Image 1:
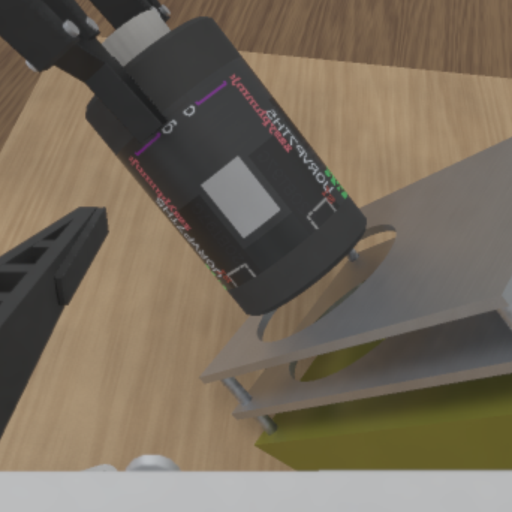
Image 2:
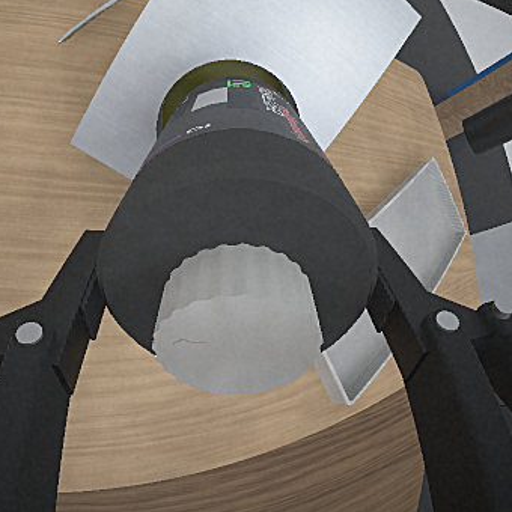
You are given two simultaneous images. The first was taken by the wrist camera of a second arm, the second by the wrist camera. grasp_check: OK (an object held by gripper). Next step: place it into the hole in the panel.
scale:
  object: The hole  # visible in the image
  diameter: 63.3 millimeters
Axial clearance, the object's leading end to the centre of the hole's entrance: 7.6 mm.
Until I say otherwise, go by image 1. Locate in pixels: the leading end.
[308, 269]

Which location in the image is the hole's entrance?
[324, 281]

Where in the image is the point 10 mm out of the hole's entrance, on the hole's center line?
[307, 260]

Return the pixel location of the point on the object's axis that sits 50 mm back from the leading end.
[220, 158]

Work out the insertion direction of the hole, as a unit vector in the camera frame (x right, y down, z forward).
[0.62, 0.76, 0.21]

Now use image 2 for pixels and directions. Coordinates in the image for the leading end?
[234, 141]

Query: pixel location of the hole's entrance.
[229, 133]

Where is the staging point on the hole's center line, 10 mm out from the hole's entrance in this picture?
[230, 140]

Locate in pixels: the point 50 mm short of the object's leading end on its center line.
[236, 199]

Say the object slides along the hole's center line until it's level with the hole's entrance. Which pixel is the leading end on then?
[233, 135]

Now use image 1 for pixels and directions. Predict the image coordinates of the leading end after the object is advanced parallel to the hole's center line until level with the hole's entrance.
[321, 284]

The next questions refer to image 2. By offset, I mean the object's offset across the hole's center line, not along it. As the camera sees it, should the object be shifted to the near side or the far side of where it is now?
the near side

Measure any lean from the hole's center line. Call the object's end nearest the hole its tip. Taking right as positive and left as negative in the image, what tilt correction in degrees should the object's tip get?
-4°

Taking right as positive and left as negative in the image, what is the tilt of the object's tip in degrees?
4°
